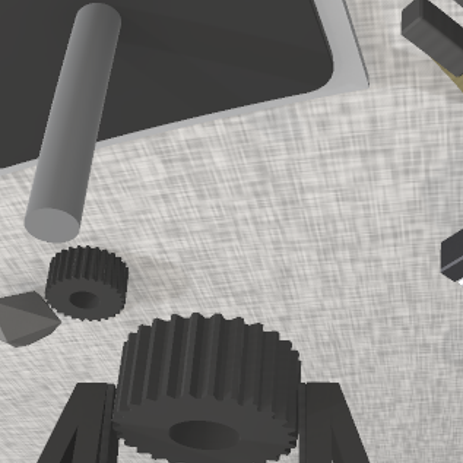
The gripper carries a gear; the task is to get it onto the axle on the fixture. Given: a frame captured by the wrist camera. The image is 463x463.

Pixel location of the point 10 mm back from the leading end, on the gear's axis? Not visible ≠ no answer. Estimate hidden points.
(205, 420)
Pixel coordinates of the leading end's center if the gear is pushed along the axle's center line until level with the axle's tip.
(221, 201)
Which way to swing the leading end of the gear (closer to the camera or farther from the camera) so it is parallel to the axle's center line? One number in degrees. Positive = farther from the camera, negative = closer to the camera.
1
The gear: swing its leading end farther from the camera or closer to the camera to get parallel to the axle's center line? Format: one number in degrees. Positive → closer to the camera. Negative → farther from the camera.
-1
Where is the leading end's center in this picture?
(211, 359)
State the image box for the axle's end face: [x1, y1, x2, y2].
[24, 208, 79, 243]
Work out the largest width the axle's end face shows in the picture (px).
56
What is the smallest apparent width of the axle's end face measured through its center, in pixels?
34
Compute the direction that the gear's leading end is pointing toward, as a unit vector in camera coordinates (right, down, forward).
[0.04, -0.90, 0.43]
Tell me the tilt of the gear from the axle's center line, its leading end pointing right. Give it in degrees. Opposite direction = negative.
2
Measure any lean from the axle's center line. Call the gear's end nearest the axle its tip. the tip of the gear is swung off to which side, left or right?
right
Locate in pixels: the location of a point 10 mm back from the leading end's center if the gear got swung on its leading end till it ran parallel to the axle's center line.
(208, 420)
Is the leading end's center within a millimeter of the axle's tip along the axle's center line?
no
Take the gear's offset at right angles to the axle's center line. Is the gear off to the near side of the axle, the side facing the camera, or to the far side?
near
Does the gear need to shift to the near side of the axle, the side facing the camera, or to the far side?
far
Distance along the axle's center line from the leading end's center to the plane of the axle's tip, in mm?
30.6 mm
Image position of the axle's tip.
(51, 226)
